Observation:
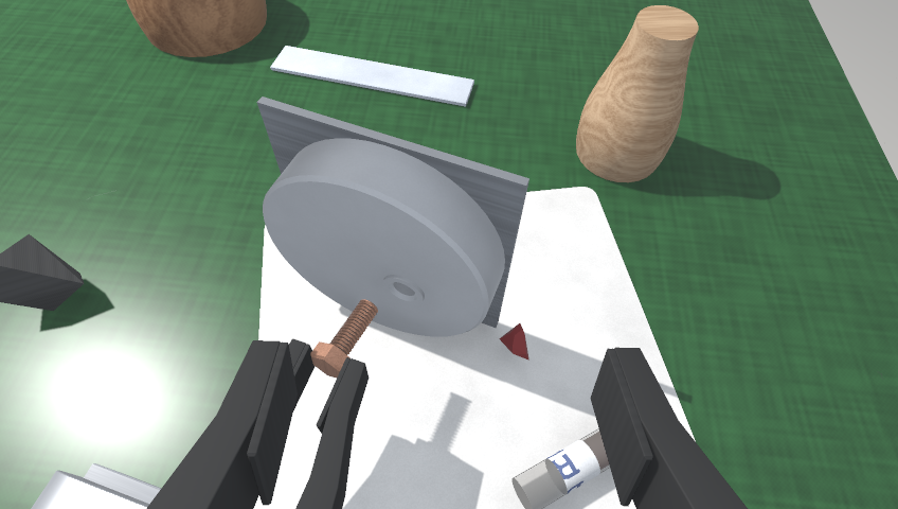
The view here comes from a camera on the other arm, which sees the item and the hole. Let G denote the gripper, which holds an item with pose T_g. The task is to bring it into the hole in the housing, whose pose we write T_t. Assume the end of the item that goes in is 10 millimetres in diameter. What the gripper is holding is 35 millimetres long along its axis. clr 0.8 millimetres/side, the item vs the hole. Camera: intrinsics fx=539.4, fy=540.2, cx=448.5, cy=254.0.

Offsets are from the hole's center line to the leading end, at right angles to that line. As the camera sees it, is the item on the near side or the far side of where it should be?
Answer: the near side

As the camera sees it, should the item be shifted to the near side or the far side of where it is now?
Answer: the far side

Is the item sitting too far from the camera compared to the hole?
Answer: No

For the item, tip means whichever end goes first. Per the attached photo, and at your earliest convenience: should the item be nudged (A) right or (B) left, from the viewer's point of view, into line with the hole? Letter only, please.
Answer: A

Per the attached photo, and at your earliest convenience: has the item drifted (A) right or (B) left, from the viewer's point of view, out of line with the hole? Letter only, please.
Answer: B

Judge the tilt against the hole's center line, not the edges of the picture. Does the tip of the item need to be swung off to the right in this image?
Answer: No.
